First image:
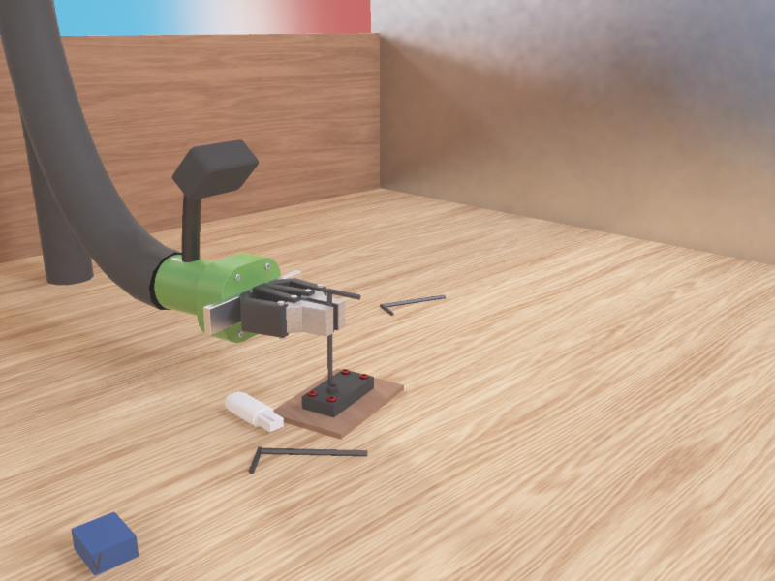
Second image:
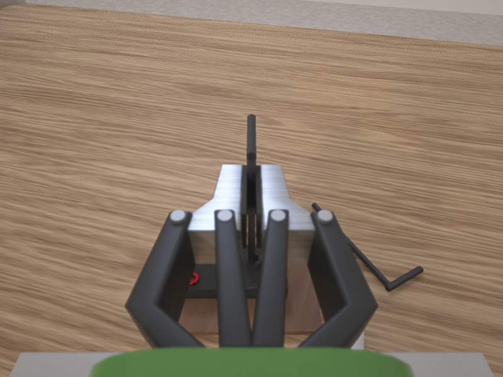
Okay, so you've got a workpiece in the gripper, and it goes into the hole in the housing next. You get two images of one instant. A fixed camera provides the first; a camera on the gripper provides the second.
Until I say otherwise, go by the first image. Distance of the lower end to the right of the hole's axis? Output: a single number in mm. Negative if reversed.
-2
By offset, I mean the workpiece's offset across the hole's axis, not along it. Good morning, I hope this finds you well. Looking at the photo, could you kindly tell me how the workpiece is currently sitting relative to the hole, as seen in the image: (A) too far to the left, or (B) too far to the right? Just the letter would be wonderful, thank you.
A
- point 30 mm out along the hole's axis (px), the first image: (331, 347)
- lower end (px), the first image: (330, 383)
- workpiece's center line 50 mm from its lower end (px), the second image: (251, 195)
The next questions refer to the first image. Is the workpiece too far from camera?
Yes
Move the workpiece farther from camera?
No
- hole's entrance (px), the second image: (254, 258)
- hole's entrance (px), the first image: (332, 385)
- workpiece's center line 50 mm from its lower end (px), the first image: (329, 319)
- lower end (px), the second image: (251, 262)
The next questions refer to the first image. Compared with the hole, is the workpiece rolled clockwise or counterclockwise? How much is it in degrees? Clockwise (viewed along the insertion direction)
Unclear from this view: probably between 11° clockwise and 23° counterclockwise. I'd look again from closer, or from another side.
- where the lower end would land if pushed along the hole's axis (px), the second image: (251, 263)
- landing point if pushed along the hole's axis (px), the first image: (330, 384)
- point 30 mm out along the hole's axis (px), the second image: (255, 221)
